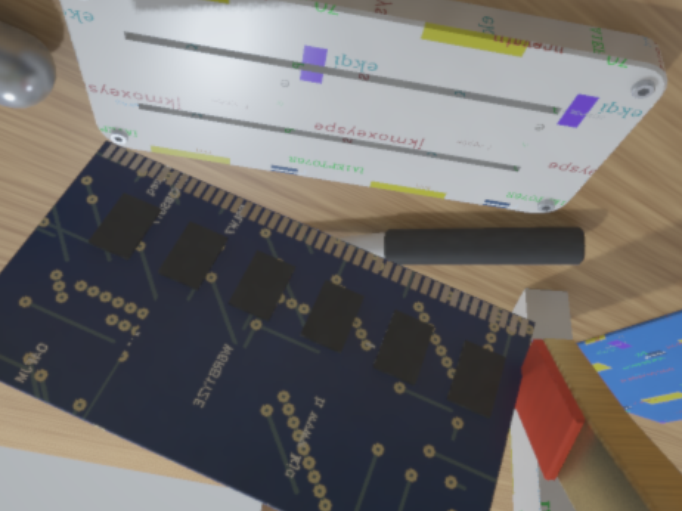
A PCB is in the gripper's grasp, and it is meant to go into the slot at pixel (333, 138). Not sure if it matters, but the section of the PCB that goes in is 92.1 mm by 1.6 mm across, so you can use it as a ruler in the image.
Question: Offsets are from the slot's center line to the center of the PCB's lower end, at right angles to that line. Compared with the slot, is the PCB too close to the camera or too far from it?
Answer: Too close

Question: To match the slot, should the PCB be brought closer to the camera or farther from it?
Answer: Farther

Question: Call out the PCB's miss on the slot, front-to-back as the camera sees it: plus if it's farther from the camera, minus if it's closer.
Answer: -11 mm

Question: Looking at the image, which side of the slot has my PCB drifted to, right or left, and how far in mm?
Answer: Left, 2 mm

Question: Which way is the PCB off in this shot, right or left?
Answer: It's off to the left.

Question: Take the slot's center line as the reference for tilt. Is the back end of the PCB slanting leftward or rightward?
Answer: It slants leftward.

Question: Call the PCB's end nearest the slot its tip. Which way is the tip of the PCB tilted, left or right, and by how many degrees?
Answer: Right, 16.6 degrees
